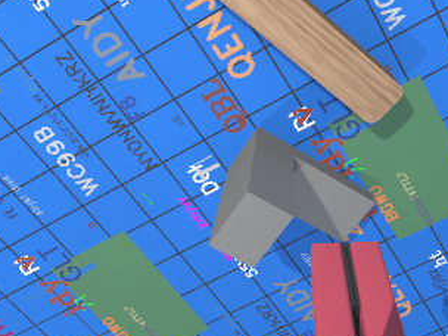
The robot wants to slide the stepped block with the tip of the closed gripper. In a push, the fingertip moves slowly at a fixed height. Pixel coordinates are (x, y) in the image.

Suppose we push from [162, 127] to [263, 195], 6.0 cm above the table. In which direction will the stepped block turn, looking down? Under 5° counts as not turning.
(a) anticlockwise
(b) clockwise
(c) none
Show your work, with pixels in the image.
In the image, it goes mostly right.
The center of mass is at [274, 191]. Projected to the push's height, it's at [272, 232].
The push's line passes above the center of mass.
Pushing right, above the center of mass, turns it clockwise.
Answer: b
